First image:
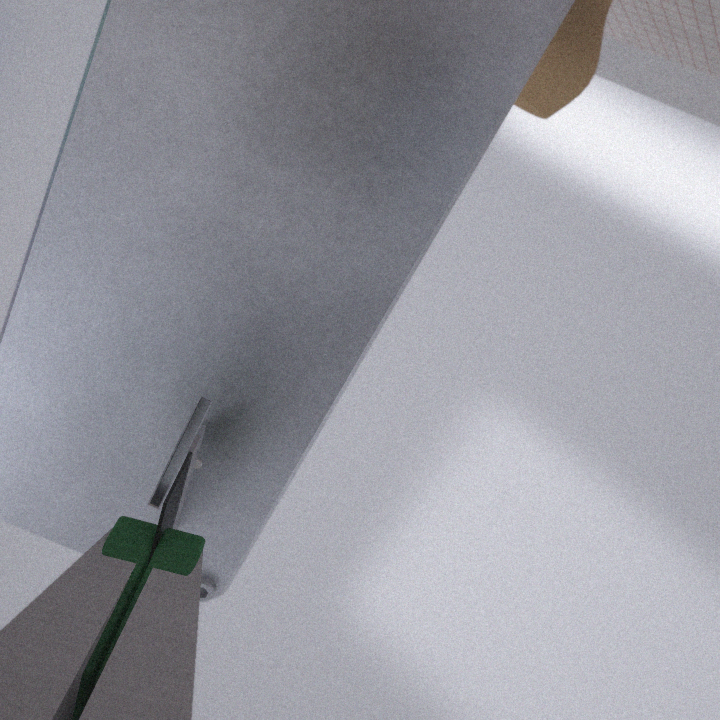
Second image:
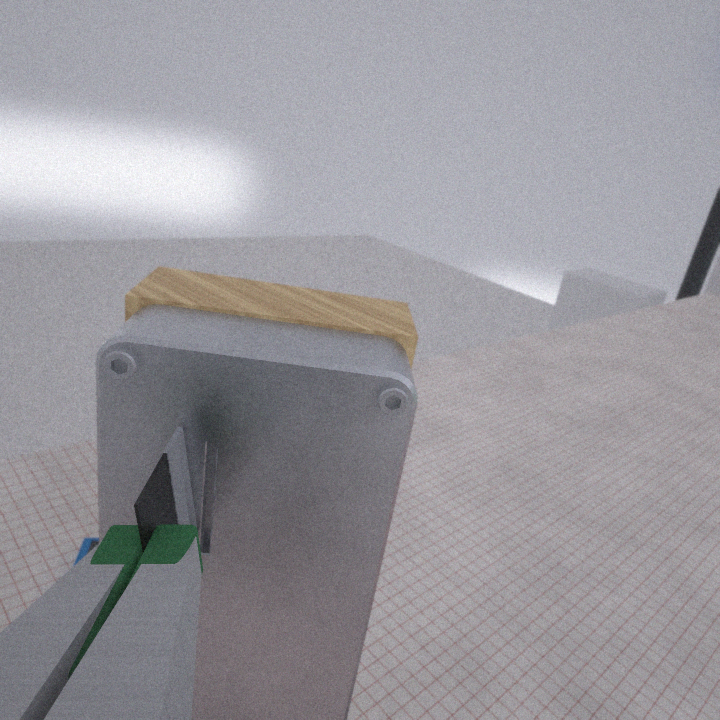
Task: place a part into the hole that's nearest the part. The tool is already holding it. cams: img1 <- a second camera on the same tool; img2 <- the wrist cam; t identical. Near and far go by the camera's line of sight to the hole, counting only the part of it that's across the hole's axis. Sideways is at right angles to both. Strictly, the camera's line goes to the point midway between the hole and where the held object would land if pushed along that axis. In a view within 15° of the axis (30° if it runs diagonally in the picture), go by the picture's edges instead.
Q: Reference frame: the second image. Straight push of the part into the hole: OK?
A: No. Twist the part 9.5° clockwise, as seen from its rear end. Shift the part 5.1 mm to the right and 3.1 mm further from the camera. Then guide it straight in.
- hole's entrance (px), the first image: (178, 455)
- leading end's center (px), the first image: (188, 480)
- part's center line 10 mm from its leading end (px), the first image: (175, 510)
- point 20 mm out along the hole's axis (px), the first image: (144, 515)
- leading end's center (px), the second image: (188, 484)
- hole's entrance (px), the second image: (207, 501)
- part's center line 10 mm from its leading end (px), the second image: (174, 514)
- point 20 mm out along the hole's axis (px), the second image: (184, 568)
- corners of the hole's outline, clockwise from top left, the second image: (206, 442), (217, 444), (208, 554), (199, 553)
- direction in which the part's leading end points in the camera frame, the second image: [0.00, -0.39, 0.92]
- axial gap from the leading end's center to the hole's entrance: 0.7 mm
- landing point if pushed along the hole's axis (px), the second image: (189, 482)
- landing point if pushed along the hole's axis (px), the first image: (189, 478)
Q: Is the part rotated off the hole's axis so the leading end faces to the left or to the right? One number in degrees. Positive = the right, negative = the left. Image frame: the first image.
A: -1.3
